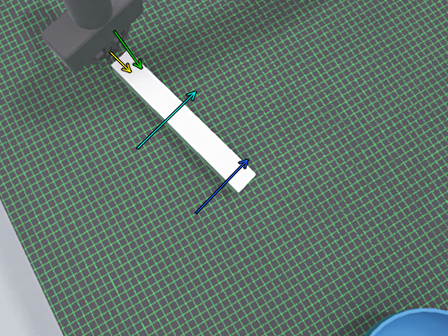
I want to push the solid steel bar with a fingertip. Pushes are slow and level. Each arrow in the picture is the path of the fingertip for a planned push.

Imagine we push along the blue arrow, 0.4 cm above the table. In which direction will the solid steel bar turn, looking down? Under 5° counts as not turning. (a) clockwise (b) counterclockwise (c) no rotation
b
